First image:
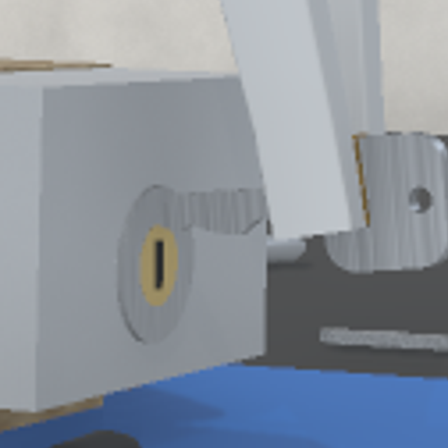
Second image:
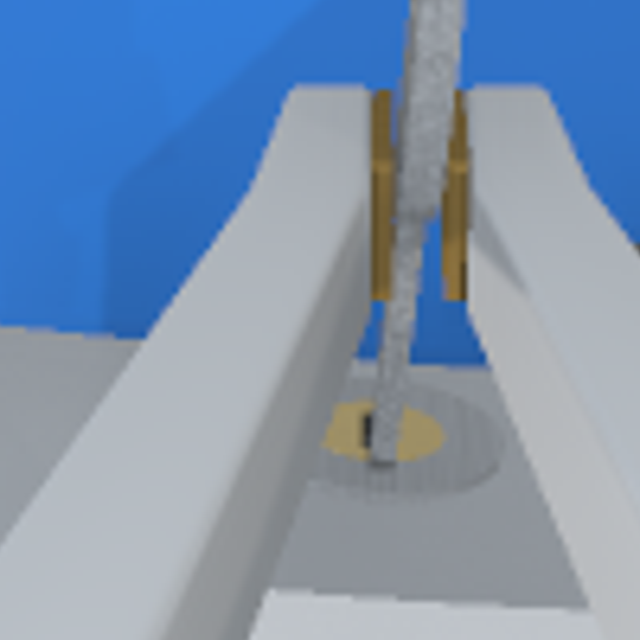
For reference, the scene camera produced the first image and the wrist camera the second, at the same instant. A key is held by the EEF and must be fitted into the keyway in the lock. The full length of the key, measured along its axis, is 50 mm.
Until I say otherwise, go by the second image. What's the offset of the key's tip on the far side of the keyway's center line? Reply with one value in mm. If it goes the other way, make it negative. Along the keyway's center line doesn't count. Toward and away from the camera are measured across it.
-7.5

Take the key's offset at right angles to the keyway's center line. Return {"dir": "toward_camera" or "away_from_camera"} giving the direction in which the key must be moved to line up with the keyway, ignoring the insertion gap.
{"dir": "away_from_camera"}

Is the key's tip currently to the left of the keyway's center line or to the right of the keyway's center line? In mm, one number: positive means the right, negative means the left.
0.6

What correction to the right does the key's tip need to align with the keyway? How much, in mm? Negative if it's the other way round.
-0.6

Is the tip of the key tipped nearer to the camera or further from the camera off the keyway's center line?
further

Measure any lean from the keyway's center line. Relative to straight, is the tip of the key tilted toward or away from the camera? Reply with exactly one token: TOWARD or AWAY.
AWAY
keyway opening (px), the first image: (158, 264)
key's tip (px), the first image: (160, 218)
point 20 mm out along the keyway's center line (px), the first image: (272, 273)
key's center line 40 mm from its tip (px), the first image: (389, 201)
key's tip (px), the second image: (380, 463)
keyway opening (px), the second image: (377, 430)
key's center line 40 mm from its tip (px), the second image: (427, 72)
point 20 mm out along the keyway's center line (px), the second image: (395, 242)
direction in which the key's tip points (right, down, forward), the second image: [-0.10, 0.95, 0.31]
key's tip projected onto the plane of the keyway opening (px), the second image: (379, 466)
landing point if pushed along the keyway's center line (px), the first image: (159, 218)
